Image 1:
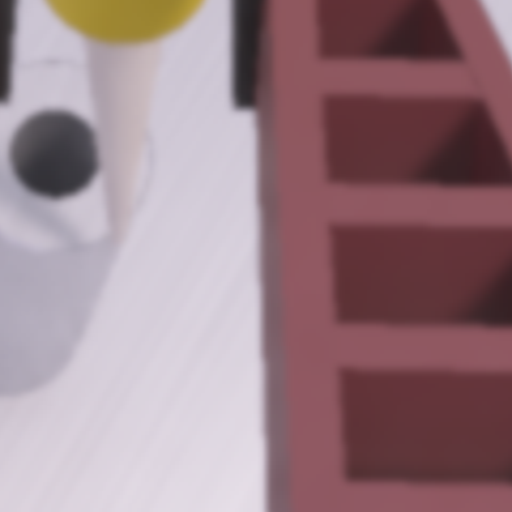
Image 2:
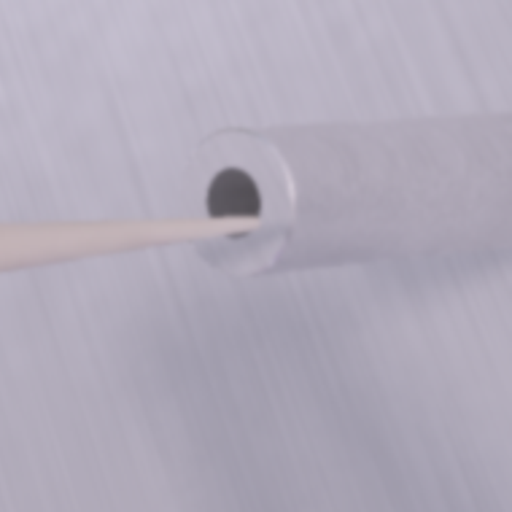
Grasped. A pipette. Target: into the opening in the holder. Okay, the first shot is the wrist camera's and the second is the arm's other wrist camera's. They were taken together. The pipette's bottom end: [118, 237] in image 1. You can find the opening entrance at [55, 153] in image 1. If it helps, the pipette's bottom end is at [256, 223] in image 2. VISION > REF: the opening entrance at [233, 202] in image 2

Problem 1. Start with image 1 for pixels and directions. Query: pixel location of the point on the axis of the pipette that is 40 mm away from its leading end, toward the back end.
[123, 42]

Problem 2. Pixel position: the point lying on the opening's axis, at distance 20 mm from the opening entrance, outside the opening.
[76, 87]

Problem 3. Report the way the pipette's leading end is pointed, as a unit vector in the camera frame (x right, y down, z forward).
[-0.03, 0.59, 0.81]

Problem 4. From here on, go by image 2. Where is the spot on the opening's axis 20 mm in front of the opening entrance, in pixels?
[116, 212]

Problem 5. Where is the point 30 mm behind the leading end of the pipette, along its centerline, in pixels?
[39, 243]

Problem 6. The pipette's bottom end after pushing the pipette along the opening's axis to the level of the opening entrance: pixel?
[306, 218]

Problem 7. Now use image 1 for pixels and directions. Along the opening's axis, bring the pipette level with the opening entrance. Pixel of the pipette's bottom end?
[107, 262]

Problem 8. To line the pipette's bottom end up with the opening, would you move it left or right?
Left

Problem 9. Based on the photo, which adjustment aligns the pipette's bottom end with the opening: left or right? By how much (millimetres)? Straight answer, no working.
Left, 8.6 mm

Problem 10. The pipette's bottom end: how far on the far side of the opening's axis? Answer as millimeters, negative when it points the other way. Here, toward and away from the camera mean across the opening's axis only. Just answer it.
-8.5

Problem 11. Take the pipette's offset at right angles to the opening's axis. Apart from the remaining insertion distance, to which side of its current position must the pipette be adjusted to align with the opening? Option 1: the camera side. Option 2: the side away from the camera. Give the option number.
2

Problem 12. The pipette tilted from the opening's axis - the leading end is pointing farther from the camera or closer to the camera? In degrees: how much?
Closer, 5 degrees

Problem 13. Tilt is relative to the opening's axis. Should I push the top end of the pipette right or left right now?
Right

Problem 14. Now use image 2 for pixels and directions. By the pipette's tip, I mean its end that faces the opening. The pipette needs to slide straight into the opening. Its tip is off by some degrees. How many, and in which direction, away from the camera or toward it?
10 degrees, toward the camera.

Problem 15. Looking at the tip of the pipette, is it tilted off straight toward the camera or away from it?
Toward

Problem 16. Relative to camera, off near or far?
Near

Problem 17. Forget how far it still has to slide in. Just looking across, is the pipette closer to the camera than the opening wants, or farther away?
closer
